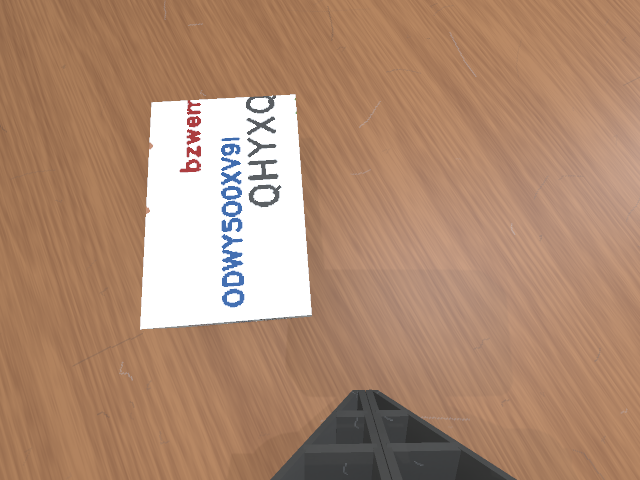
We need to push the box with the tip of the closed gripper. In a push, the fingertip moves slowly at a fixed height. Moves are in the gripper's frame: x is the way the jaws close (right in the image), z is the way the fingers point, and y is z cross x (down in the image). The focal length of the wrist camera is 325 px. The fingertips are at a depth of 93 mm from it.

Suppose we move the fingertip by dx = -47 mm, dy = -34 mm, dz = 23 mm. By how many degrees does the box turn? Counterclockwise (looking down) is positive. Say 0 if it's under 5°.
-14

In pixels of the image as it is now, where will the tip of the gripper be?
(208, 258)
